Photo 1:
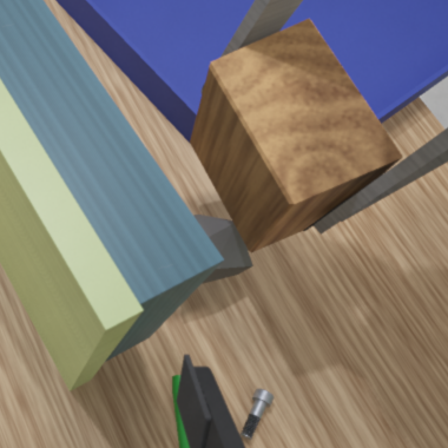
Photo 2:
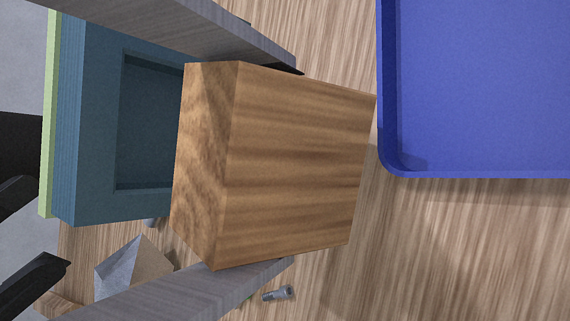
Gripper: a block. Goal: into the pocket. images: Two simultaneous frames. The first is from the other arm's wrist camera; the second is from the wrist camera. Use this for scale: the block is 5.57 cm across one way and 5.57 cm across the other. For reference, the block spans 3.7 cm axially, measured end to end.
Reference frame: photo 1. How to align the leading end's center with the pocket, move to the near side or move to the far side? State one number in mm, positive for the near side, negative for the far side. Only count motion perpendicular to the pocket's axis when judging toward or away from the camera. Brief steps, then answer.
Photo 1: leading end at [230, 167], pocket at [112, 209]
Photo 2: leading end at [245, 150], pocket at [181, 129]
Let g be the gap along the axis, d the offset away from photo 1's camera, and s the offset downward in photo 1
s ≈ 5.1 mm
In photo 1 it looks 45.8 mm out along the axis: 0.93 g - 0.36 d + 0.01 s = 45.8
In photo 2 it looks 24.2 mm out along the axis: 0.56 g + 0.79 d + 0.26 s = 24.2
Solving: g = 47.4 mm, d = -4.6 mm
Answer: -4.6
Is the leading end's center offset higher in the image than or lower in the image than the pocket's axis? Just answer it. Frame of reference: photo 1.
lower
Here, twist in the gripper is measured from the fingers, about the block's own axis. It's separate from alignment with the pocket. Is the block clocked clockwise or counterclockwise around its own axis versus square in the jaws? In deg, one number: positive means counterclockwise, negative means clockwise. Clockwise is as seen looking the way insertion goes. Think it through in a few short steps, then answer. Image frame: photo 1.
Across its leading end, its midline runs from [198, 109] to [266, 230]
Square in the fingers, that would run from [198, 108] to [265, 231]
So it's rolled about 2° clockwise
Answer: -2
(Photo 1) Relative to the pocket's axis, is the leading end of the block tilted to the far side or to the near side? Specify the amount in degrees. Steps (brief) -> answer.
Leading end at [230, 167]
30 mm back along its center line: [306, 134]
If it were straight, that would be at [294, 137]
The difference has a component of 14.3 px to the near side
At about 1.97 px/mm, that's 14.3 / 1.97 = 7.3 mm
Its tail end leans asin(7.3 / 30) = 14° that way, so its leading end points to the far side
Answer: 14° to the far side
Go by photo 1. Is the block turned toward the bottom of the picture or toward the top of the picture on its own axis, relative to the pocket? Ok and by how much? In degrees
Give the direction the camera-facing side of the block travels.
2° down
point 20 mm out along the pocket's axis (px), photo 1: [158, 187]
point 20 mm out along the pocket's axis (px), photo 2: [207, 131]
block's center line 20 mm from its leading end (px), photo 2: [274, 161]
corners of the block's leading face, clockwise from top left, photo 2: [186, 66], [306, 92], [287, 210], [170, 221]
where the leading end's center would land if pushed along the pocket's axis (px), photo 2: [176, 142]
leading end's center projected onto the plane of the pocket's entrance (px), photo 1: [122, 220]
